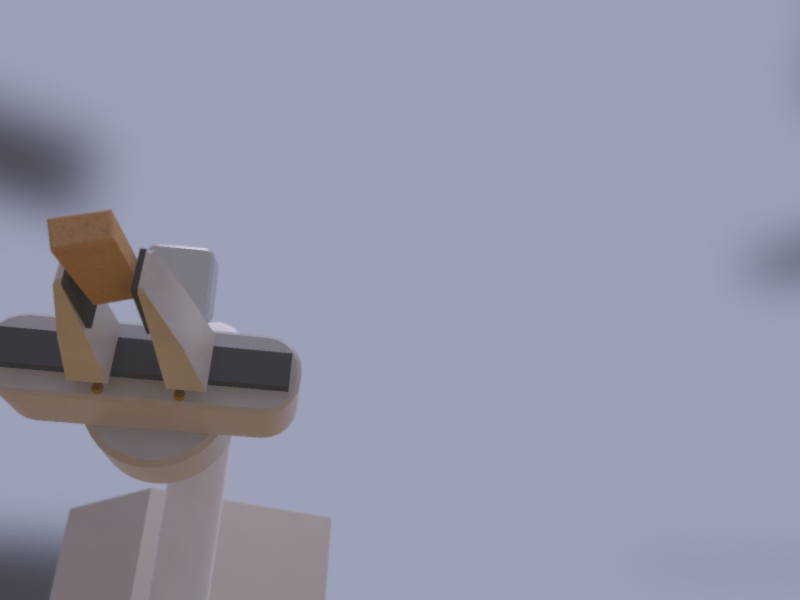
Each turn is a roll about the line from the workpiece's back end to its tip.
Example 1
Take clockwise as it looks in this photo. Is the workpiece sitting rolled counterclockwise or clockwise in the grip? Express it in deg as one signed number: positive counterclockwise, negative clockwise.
+17
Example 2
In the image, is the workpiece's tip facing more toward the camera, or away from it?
Toward
